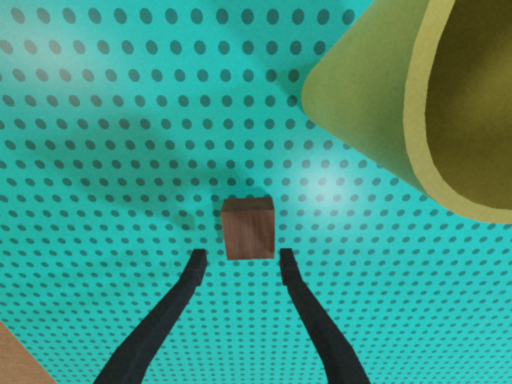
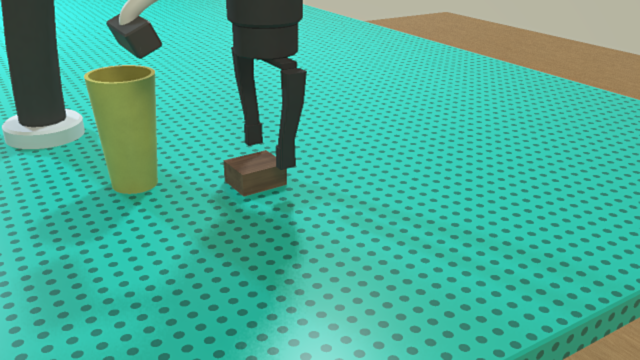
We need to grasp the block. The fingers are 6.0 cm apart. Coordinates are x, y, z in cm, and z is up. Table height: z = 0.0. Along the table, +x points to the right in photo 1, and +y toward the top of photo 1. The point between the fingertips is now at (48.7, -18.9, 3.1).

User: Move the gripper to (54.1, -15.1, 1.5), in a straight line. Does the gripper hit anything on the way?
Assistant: Yes
